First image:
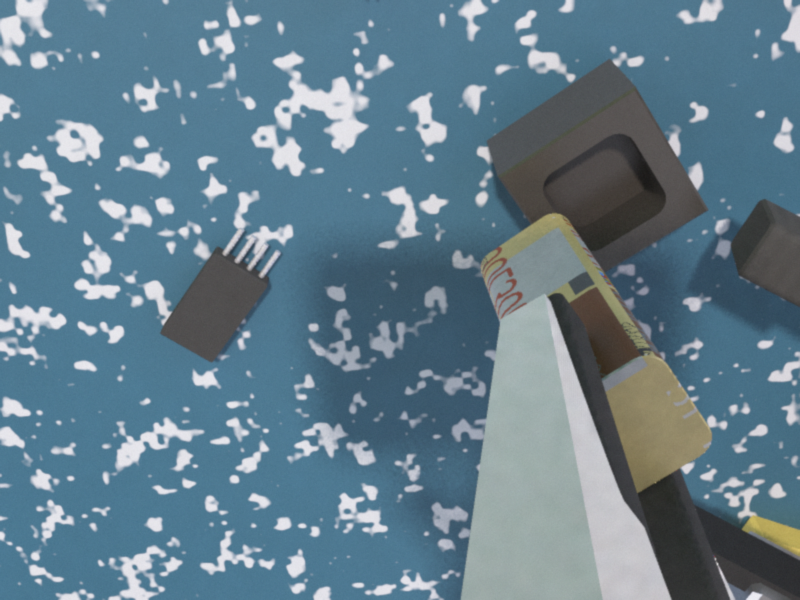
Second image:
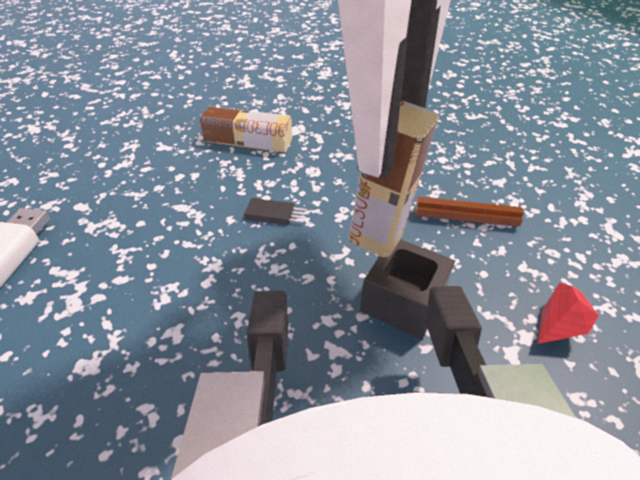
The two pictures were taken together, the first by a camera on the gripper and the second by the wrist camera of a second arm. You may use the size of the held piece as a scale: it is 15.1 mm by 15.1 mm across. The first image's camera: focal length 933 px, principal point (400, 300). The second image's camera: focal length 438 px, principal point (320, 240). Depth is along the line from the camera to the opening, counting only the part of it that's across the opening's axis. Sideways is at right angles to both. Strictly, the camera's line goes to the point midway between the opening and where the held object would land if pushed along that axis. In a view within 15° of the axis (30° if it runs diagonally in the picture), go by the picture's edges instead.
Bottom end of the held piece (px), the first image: (542, 272)
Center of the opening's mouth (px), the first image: (604, 194)
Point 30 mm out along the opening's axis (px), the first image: (653, 278)
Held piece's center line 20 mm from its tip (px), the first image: (573, 330)
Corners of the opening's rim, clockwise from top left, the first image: (535, 183), (624, 125), (673, 205), (586, 258)
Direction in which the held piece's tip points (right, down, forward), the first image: [-0.06, -0.41, 0.91]
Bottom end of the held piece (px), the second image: (375, 236)
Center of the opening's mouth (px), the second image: (410, 269)
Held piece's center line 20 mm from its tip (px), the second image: (387, 190)
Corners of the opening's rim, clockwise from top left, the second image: (398, 246), (440, 262), (424, 294), (380, 275)
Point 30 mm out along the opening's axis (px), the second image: (426, 202)
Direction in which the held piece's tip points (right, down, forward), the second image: [-0.08, 0.69, 0.72]
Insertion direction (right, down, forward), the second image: [-0.01, 0.70, 0.71]
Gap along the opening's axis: 10 mm
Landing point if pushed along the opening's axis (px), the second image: (373, 256)
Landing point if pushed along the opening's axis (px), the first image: (533, 245)
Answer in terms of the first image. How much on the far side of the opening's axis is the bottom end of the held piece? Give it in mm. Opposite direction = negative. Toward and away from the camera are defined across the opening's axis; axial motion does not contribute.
3
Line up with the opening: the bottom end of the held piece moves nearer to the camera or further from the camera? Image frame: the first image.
Nearer
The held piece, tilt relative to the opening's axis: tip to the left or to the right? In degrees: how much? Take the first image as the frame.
4° left
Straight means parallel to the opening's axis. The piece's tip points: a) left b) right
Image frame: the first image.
a
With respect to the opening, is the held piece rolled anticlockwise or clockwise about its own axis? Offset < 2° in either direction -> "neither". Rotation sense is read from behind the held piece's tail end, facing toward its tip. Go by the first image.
neither
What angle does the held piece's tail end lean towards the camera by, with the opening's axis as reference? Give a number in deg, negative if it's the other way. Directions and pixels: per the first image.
1
